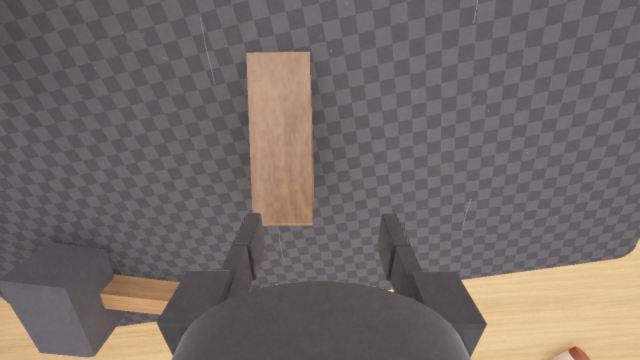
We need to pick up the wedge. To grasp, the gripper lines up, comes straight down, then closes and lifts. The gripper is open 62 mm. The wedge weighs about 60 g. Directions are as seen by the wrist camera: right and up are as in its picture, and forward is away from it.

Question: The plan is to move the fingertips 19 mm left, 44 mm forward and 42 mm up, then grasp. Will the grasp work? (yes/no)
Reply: yes

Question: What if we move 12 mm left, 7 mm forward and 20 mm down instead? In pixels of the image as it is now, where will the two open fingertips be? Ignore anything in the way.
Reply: (246, 263) and (355, 263)

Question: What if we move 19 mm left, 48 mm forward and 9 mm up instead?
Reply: (251, 205) and (336, 205)

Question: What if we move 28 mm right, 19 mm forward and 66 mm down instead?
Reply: (315, 331) and (417, 331)

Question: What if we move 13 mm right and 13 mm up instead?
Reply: (288, 206) and (403, 206)

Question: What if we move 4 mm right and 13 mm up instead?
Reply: (271, 206) and (386, 206)

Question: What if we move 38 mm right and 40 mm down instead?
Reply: (333, 305) and (449, 306)
